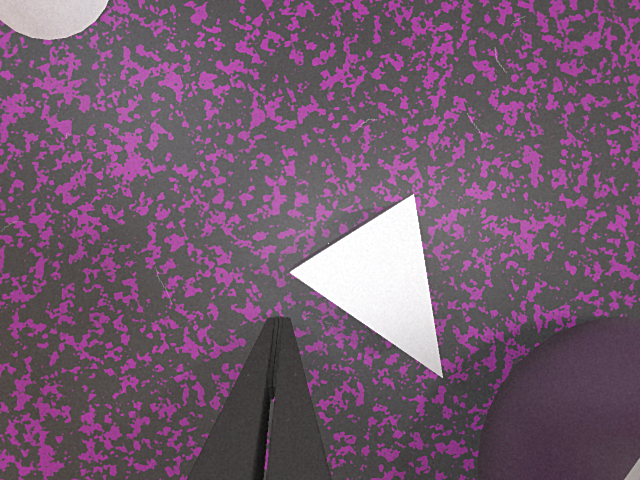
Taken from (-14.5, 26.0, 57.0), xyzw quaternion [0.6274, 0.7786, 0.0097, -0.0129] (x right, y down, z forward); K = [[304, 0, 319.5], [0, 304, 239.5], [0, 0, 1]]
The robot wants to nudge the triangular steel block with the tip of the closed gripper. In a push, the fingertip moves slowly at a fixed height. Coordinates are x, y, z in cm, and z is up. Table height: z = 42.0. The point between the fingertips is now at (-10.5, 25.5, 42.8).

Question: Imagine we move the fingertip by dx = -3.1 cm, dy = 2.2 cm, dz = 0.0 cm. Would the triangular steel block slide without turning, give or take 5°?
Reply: No
